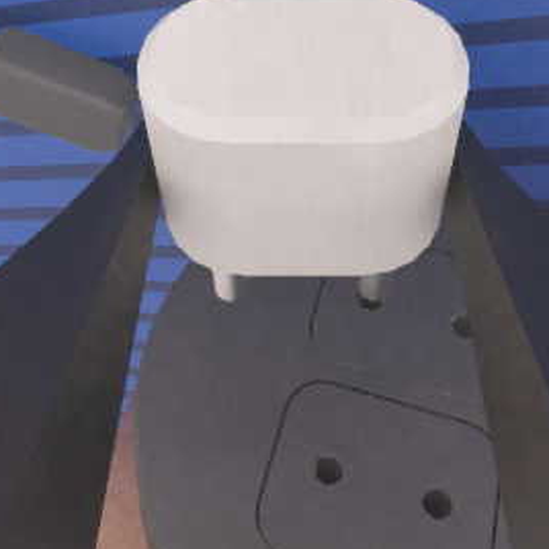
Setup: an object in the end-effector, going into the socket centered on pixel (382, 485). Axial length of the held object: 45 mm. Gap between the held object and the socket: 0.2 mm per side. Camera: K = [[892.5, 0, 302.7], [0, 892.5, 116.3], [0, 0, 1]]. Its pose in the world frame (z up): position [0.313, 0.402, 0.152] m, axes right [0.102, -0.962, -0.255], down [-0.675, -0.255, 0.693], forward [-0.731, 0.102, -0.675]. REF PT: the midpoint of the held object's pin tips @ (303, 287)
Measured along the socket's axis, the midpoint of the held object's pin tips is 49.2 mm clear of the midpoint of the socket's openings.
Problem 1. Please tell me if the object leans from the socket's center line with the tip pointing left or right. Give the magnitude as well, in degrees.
Right, 5°
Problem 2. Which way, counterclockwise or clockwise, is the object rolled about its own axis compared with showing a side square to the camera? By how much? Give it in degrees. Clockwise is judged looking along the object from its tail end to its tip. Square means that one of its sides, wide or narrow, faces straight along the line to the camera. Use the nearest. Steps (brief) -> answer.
Across its tip, its midline runs from (215, 287) to (390, 287)
Square to the camera, that would run from (215, 287) to (390, 287)
So it's rolled about 0°
Answer: 0°
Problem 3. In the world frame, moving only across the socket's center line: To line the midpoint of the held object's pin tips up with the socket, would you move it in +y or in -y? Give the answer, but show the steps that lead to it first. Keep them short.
Move right ≈ 19.9 mm, along [0.00, -1.00, 0.06]
Move away from the camera ≈ -1.0 mm, along [0.00, -0.06, -1.00]
y: 19.9 × -1.0 + -1.0 × -0.06 = -19.8 mm
Answer: -y
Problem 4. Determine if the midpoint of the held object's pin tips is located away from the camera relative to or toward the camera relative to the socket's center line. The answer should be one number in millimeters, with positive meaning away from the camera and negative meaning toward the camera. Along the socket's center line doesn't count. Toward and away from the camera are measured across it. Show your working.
Tip at (303, 287), socket at (382, 485)
Gap along the axis ≈ 49.2 mm
Pushed straight in, it lands at (274, 440)
Its miss has a component of 5.5 px away from the camera
Scale that way ≈ 5.74 px/mm
Offset = 5.5 / 5.74 = 1.0 mm
Answer: +1.0
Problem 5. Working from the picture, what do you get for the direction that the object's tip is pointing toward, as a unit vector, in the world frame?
[-0.99, -0.09, -0.07]
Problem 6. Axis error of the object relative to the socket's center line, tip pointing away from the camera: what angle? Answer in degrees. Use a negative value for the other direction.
+4
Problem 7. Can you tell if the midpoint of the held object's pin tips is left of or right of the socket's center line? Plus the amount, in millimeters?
Left, 19.9 mm
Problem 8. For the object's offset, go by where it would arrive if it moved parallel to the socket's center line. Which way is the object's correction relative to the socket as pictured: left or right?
Right
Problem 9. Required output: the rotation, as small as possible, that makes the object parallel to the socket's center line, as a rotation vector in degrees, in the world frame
[0, 4, -5]
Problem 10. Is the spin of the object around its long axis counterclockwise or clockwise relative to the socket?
Counterclockwise
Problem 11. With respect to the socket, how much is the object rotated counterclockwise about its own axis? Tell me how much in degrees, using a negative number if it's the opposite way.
+15
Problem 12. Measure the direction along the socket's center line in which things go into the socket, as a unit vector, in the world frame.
[-1.00, 0.00, 0.00]
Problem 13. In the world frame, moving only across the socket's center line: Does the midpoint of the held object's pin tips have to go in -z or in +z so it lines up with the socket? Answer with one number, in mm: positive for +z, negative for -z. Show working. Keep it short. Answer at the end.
Move right ≈ 19.9 mm, along [0.00, -1.00, 0.06]
Move away from the camera ≈ -1.0 mm, along [0.00, -0.06, -1.00]
z: 19.9 × 0.06 + -1.0 × -1.0 = 2.2 mm
Answer: +2.2
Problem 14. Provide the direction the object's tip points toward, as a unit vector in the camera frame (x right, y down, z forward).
[0.00, 0.64, 0.77]
